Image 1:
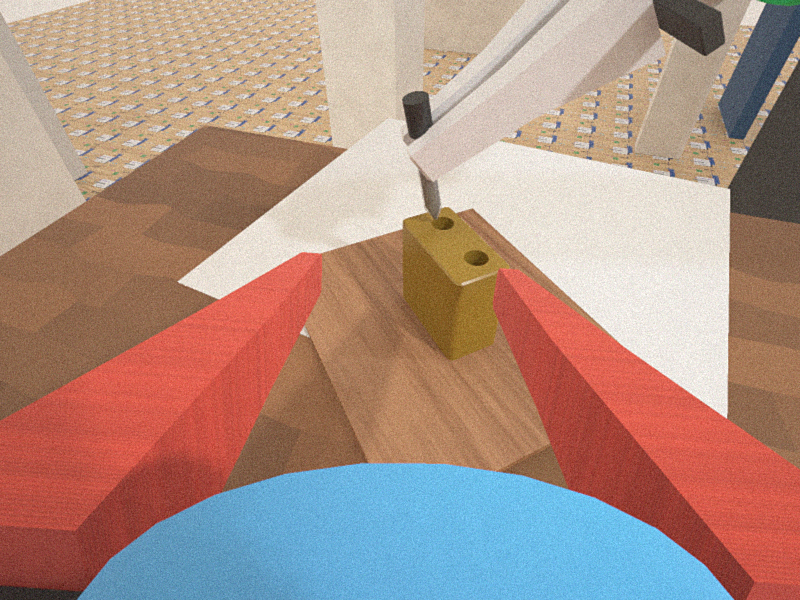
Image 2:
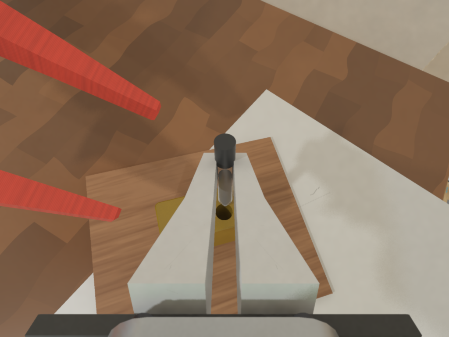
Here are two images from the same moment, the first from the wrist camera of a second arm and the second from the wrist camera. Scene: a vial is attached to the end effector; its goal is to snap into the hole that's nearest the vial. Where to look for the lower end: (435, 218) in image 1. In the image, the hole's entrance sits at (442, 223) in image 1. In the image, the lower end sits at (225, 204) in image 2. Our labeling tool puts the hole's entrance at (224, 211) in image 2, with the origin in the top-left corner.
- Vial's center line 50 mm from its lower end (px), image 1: (418, 116)
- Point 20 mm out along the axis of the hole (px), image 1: (445, 184)
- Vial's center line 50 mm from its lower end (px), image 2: (225, 152)
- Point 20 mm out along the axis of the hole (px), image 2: (226, 201)
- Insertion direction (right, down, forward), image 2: [-0.07, 0.43, 0.90]
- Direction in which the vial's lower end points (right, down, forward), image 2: [0.00, 0.60, 0.80]
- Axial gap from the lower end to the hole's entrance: 2.7 mm
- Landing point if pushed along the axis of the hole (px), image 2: (225, 206)
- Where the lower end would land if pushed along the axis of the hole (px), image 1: (435, 223)
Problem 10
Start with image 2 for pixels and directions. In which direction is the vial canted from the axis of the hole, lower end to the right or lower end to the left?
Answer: Right
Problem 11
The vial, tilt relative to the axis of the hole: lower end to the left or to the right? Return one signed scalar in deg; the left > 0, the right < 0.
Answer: -6
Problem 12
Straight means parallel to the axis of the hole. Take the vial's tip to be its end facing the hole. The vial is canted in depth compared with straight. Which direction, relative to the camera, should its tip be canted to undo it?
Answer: Away from the camera
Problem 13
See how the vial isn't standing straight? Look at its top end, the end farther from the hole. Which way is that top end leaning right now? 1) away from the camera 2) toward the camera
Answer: 1
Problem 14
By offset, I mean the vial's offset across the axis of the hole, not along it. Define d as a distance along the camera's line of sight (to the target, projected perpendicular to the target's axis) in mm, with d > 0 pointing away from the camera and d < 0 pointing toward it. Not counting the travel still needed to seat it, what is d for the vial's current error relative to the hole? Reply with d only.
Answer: 3.6
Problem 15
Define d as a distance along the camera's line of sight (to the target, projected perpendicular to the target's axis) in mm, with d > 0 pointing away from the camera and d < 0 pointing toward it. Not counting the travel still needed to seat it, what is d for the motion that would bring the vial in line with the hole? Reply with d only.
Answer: -3.6
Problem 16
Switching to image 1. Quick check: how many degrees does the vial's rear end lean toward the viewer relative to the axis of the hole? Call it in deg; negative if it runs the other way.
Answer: +7
